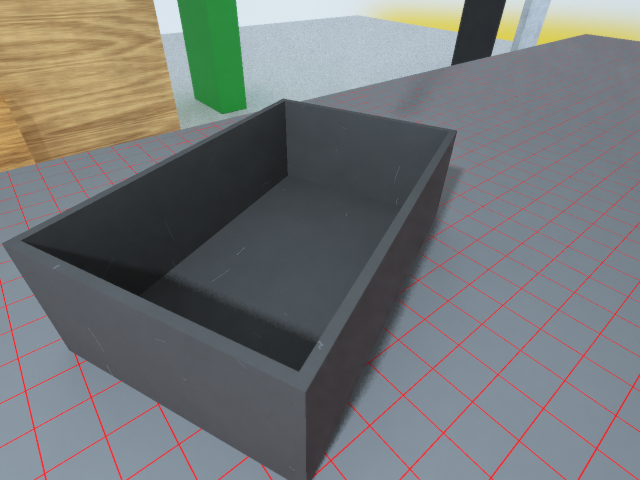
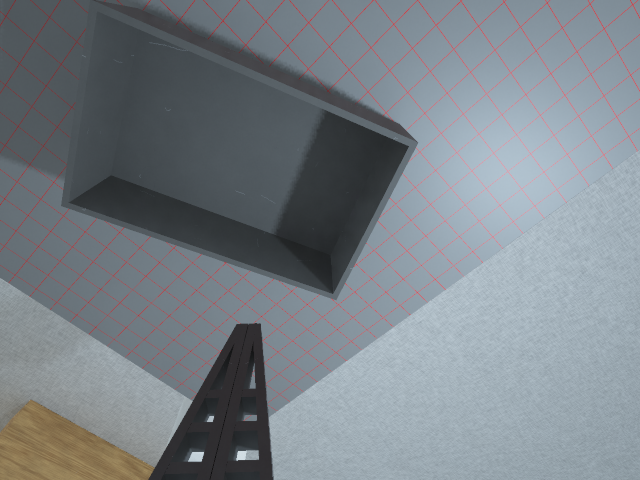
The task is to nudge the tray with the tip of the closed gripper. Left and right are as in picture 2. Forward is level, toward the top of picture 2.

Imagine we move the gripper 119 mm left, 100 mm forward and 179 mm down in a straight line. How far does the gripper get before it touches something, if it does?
About 181 mm
